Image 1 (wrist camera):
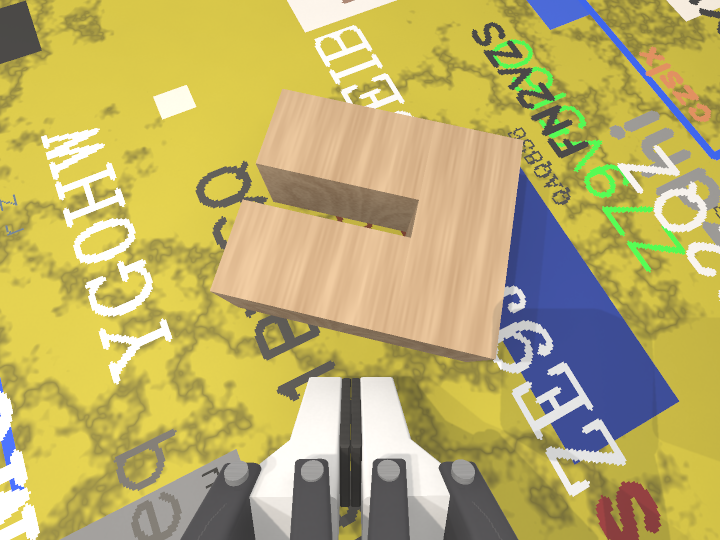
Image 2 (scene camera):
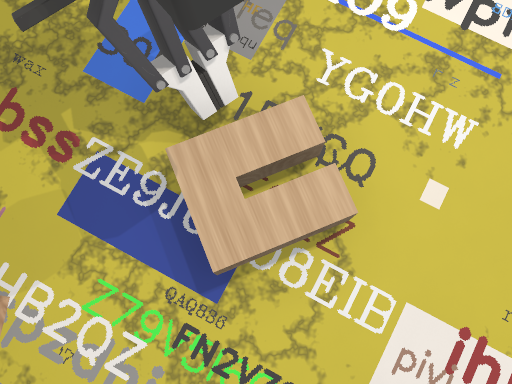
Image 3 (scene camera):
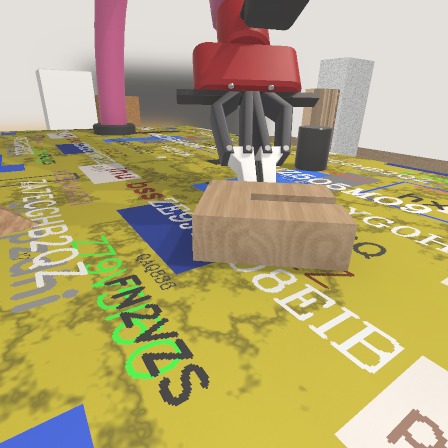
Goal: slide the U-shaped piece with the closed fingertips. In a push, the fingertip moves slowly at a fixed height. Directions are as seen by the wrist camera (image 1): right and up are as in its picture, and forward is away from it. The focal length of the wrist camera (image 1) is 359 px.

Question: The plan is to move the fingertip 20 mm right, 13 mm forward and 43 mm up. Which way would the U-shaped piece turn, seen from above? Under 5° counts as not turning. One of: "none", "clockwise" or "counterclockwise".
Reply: counterclockwise
